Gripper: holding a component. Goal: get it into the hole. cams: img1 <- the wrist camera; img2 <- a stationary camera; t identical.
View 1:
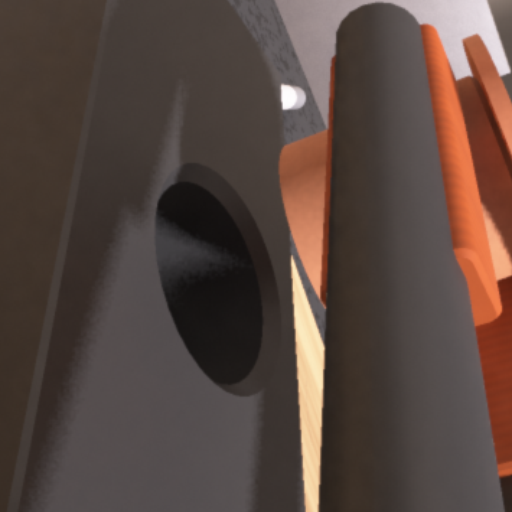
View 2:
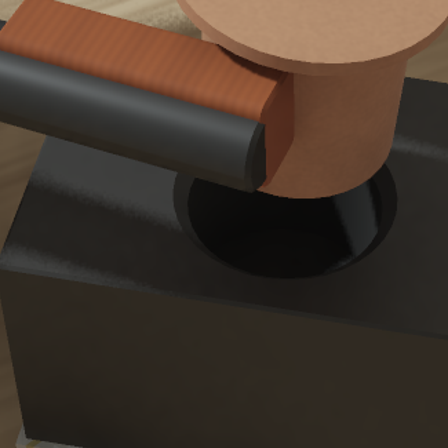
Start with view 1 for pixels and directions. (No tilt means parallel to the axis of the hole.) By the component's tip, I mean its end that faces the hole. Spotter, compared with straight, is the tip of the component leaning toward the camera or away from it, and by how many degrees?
Toward the camera, 3°
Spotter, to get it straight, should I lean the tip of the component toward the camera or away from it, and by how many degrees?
Away from the camera, 3°
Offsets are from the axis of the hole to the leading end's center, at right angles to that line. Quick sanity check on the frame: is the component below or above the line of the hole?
Above
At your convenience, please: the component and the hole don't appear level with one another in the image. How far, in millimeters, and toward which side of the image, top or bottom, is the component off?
Toward the top, 1 mm
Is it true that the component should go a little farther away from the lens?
No
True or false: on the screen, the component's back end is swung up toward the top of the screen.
True
